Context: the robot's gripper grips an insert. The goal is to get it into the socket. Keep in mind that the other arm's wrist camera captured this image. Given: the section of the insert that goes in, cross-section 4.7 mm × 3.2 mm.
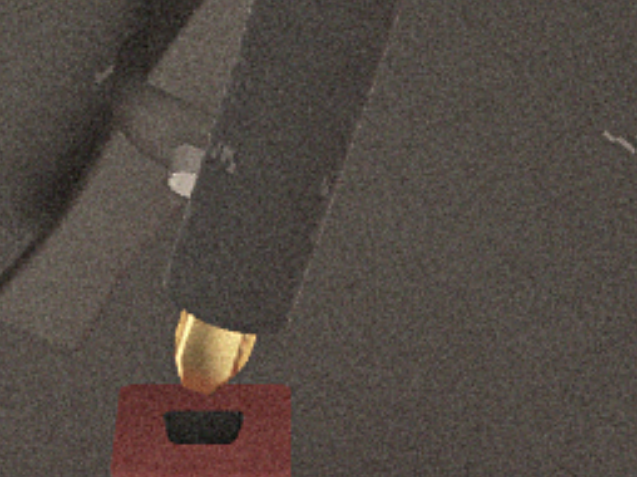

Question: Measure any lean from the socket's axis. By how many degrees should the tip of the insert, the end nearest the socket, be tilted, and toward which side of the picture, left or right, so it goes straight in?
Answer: 17° to the right

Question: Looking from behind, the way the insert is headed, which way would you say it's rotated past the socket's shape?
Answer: Clockwise.

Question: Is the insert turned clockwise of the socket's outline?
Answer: Yes.

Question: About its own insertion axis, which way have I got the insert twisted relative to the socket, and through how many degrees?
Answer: Clockwise, through 9 degrees.

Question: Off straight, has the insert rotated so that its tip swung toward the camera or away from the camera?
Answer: Toward the camera

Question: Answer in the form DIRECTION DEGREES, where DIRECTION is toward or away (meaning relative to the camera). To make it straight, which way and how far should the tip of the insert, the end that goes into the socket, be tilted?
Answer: away 3

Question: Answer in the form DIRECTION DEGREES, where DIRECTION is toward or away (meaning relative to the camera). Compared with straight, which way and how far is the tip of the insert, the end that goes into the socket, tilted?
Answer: toward 3
